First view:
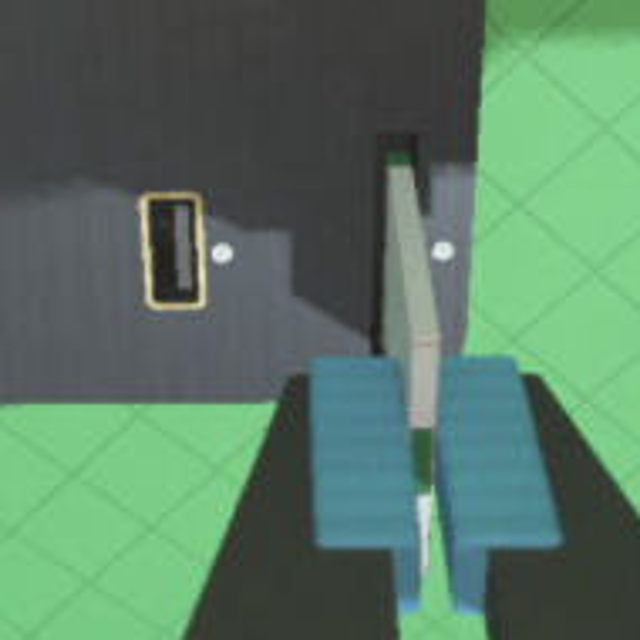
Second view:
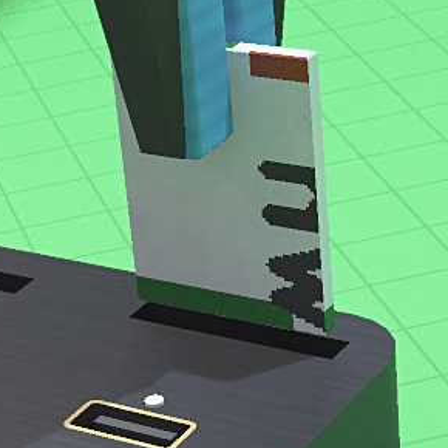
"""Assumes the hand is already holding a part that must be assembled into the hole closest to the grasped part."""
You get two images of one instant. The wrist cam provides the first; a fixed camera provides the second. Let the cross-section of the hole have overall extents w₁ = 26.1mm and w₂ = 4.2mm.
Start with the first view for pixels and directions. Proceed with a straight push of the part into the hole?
Yes. It's lined up and straight, so guide it straight in.
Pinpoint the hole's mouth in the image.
(393, 249)
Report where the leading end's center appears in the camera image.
(394, 259)
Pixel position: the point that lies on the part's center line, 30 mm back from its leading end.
(419, 449)
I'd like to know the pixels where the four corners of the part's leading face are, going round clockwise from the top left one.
(386, 151), (408, 151), (401, 358), (381, 359)
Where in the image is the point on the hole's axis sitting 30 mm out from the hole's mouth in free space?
(418, 434)
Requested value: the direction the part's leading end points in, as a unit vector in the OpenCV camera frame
[0.01, -0.47, 0.88]
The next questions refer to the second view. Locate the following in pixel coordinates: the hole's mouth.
(236, 329)
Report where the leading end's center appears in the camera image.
(234, 313)
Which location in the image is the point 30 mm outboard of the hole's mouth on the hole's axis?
(214, 78)
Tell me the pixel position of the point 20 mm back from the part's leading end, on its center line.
(219, 148)
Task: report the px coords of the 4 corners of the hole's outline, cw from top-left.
(128, 317), (147, 301), (350, 342), (332, 359)
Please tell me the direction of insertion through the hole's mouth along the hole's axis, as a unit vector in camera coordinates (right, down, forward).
[0.13, 0.86, 0.50]
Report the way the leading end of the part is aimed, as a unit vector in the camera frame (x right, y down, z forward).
[0.13, 0.86, 0.50]
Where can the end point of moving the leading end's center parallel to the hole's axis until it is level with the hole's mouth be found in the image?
(235, 329)
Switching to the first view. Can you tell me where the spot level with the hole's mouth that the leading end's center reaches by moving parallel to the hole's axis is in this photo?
(393, 249)
